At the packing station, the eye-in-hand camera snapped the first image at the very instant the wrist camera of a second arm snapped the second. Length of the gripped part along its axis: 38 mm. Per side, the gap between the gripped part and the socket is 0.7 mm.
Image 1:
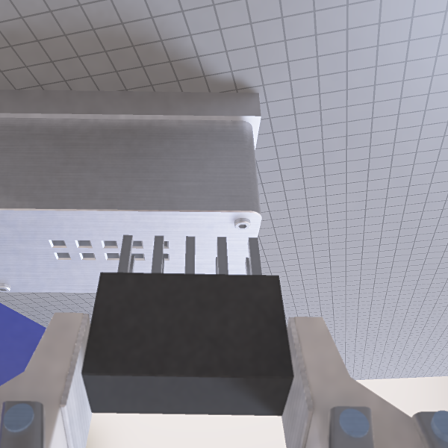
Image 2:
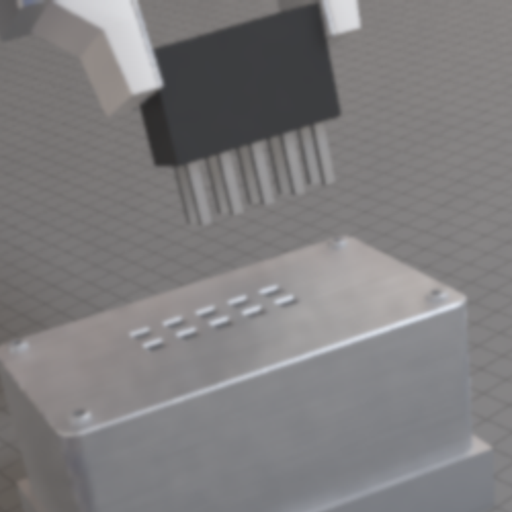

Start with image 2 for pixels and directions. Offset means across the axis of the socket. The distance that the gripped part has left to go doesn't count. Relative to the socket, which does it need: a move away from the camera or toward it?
toward

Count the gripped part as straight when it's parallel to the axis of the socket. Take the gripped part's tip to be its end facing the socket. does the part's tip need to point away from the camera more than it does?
yes

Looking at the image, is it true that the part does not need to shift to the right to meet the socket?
Yes

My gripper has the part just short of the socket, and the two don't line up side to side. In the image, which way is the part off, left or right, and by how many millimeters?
Right, 14.1 mm

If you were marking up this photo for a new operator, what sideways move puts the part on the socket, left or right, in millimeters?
Left, 14.1 mm

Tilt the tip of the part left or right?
Left

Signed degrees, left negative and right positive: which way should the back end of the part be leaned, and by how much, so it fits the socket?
+4.8°

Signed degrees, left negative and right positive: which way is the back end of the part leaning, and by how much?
-4.8°
